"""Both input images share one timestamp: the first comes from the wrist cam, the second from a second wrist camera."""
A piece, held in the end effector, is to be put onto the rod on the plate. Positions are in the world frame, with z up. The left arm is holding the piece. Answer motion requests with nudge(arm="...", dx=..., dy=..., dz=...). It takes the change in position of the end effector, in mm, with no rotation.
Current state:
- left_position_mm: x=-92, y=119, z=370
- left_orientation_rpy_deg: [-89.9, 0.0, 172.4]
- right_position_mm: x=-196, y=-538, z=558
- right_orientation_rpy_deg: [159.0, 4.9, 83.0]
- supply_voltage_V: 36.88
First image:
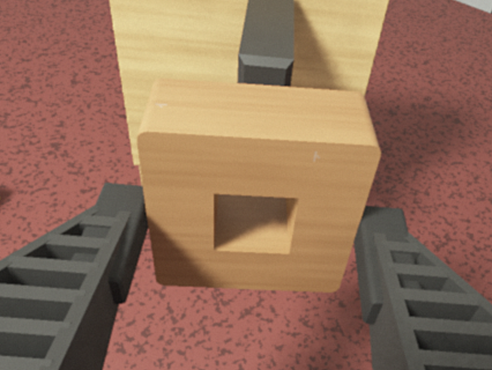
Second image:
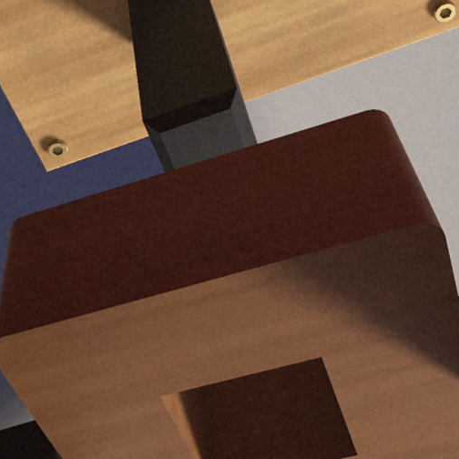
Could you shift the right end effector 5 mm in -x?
nudge(arm="right", dx=-5, dy=0, dz=0)
